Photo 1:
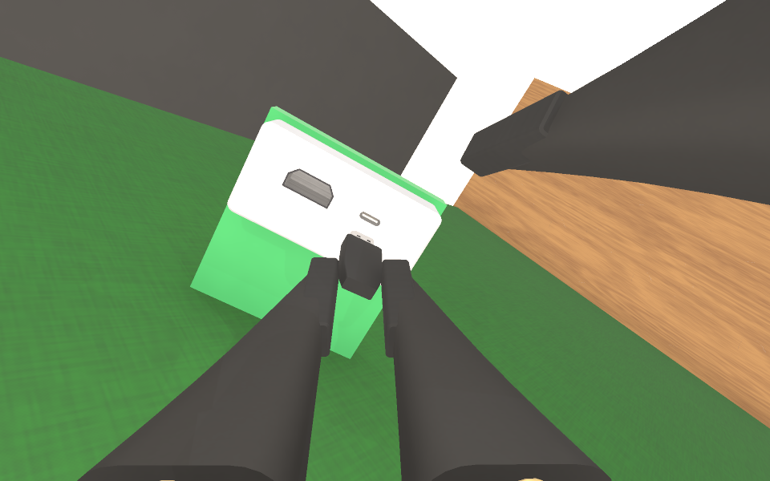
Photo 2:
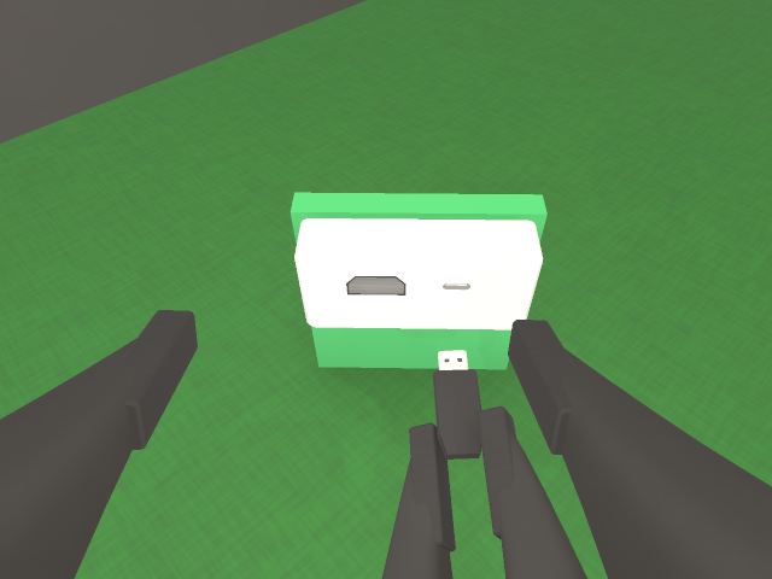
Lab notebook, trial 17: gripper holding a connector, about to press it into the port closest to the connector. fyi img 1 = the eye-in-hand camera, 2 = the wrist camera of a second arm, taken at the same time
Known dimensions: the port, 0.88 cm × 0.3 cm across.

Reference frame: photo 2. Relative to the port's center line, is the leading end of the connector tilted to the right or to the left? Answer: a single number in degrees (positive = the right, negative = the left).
-2
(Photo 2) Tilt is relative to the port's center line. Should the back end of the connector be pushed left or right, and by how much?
Left, 2°
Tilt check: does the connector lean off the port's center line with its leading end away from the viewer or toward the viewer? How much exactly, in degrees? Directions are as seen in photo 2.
toward, 6 degrees
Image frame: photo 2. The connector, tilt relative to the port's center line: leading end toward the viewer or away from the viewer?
toward
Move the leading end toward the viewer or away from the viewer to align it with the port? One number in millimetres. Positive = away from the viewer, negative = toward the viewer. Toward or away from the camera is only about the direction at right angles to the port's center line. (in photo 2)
0.4
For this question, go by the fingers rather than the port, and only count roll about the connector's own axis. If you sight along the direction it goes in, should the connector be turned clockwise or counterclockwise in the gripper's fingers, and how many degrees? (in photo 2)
Counterclockwise, 26 degrees
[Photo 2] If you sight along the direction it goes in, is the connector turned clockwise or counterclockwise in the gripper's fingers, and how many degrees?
Clockwise, 26 degrees
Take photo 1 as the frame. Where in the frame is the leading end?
(362, 237)
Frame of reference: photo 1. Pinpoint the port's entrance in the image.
(369, 219)
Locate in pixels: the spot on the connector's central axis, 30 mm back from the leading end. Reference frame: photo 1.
(359, 287)
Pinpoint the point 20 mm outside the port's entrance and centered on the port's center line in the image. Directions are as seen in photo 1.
(369, 235)
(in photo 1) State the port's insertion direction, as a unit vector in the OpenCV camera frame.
[-0.03, -0.34, 0.94]
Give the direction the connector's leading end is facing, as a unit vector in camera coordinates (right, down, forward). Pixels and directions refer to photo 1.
[-0.02, -0.44, 0.90]
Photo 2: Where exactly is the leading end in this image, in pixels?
(451, 352)
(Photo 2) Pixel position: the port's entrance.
(456, 286)
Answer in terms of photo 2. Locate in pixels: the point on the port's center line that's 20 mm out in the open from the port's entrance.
(460, 337)
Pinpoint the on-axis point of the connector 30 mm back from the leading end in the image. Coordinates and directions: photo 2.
(463, 454)
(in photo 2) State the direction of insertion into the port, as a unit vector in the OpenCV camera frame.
[0.02, -0.75, 0.66]
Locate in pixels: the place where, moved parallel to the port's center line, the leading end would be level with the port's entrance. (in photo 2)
(447, 286)
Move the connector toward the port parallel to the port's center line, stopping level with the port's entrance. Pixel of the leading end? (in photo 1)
(363, 215)
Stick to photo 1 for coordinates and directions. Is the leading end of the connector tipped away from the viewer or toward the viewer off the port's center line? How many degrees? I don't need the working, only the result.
toward, 7 degrees
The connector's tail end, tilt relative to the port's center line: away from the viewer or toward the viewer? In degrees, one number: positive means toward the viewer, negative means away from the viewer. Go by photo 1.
-7
